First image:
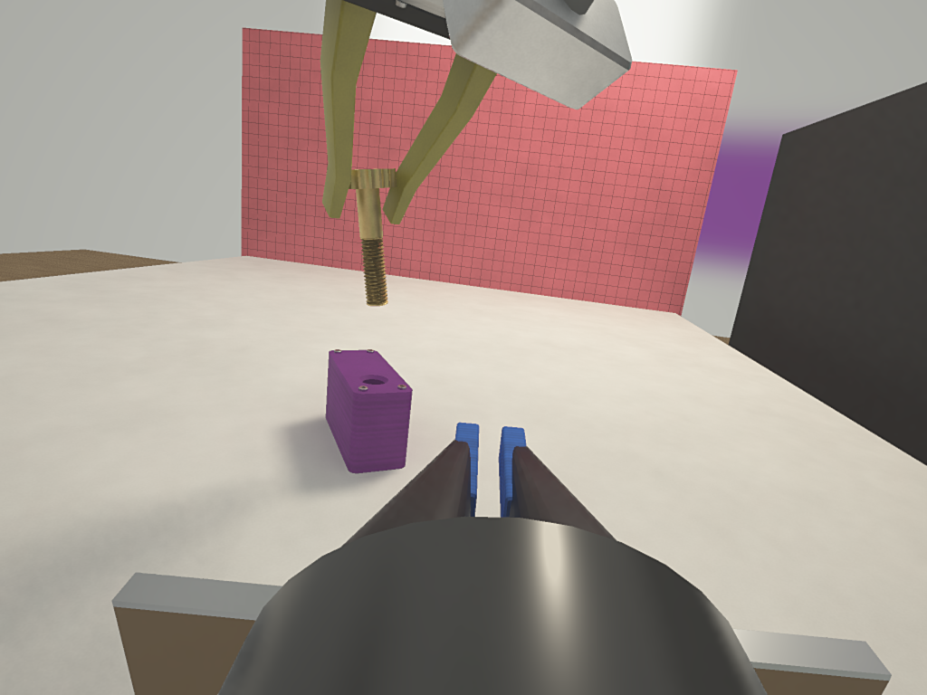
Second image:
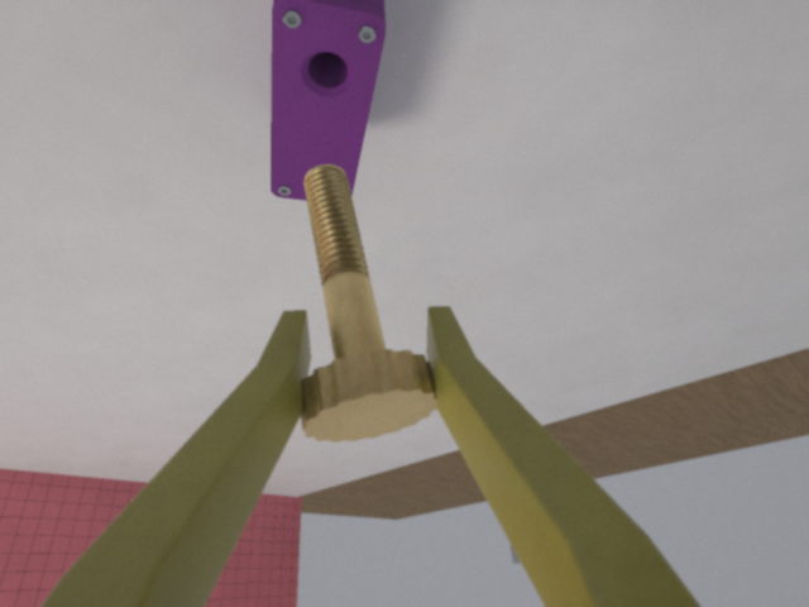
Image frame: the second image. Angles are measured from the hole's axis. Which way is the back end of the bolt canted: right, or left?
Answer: It's canted right.
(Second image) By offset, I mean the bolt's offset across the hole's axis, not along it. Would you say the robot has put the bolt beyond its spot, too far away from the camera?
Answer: Yes
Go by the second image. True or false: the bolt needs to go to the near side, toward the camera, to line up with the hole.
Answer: True
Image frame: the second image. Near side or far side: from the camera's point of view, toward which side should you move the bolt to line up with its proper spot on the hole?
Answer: Near side
